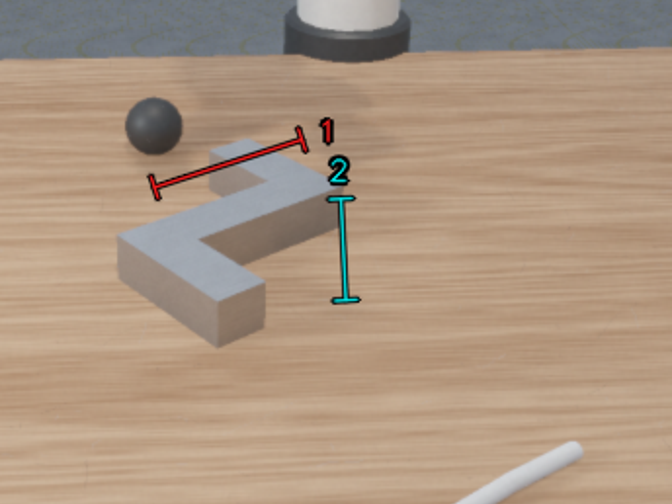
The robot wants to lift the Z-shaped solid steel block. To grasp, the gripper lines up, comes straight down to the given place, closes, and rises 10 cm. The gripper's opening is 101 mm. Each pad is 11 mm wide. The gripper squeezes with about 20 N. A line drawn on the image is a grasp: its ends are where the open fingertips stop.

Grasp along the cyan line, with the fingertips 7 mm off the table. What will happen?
A finger catches its edge, and pushes it aside.
